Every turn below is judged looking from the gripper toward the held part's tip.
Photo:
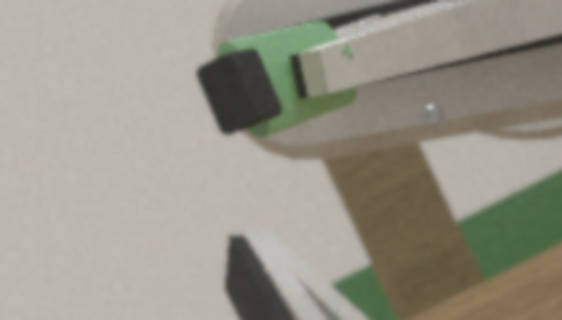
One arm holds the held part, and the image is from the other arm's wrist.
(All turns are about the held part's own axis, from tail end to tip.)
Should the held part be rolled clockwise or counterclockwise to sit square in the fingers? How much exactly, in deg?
11 degrees counterclockwise
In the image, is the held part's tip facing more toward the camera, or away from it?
toward
